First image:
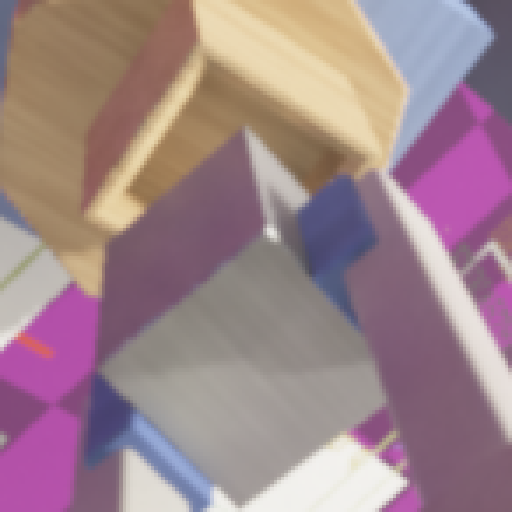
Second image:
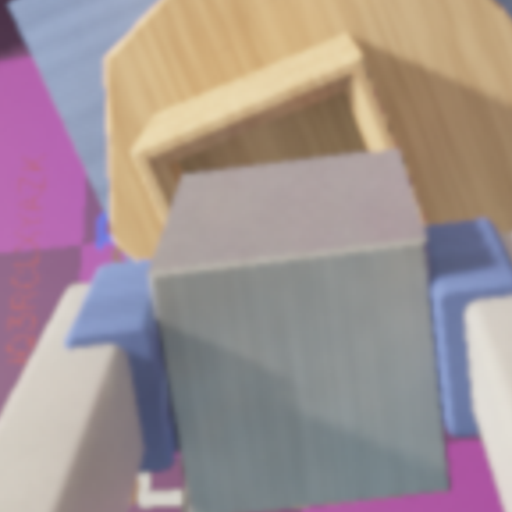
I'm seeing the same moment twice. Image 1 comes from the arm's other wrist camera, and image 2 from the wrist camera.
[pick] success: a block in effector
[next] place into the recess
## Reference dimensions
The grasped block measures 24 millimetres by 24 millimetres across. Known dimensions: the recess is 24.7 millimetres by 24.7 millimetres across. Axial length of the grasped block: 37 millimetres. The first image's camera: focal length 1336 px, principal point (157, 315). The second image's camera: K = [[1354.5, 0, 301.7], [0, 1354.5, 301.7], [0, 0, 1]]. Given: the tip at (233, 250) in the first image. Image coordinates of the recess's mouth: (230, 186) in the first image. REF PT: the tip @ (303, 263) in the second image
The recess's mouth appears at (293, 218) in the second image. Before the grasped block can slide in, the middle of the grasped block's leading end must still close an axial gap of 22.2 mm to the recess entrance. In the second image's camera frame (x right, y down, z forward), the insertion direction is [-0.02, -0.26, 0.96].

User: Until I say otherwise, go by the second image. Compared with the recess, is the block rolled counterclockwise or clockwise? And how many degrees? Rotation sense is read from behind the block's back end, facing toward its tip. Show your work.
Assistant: Across its tip, its midline runs from (199, 276) to (408, 251)
Matched to the recess, that would run from (207, 302) to (402, 224)
So it's rolled about 15° clockwise
Final answer: 15 degrees clockwise

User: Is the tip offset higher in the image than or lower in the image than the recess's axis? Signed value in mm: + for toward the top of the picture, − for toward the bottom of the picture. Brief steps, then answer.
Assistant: Tip at (303, 263), recess at (293, 218)
Gap along the axis ≈ 22.2 mm
Pushed straight in, it lands at (300, 223)
Its miss has a component of 5.3 px toward the bottom of the picture
Scale that way ≈ 7.58 px/mm
Offset = 5.3 / 7.58 = 0.7 mm
Final answer: -0.7

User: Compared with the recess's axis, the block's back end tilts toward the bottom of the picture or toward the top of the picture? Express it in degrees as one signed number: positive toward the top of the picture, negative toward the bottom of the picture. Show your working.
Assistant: Tip at (303, 263)
30 mm back along its center line: (304, 358)
If it were straight, that would be at (309, 340)
The difference has a component of 18.1 px toward the bottom of the picture
At about 10.34 px/mm, that's 18.1 / 10.34 = 1.8 mm
Its back end leans asin(1.8 / 30) = 3° that way, so its tip points toward the top of the picture
Final answer: -3
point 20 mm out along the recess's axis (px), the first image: (241, 243)
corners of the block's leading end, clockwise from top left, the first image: (104, 243), (244, 124), (362, 256), (223, 366)
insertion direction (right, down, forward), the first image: [-0.02, -0.46, 0.89]
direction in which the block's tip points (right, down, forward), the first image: [0.00, -0.41, 0.91]
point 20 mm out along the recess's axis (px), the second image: (295, 253)
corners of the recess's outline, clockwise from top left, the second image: (166, 167), (345, 92), (417, 267), (243, 338)
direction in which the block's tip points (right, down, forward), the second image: [0.00, -0.32, 0.95]
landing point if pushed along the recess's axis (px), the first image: (222, 186)
